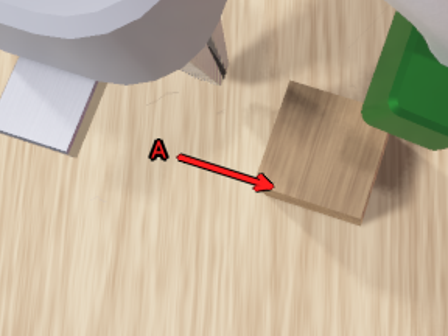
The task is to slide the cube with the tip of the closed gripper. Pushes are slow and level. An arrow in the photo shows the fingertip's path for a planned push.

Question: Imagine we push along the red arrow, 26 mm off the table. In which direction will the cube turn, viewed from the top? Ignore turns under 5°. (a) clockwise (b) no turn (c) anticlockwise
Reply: c
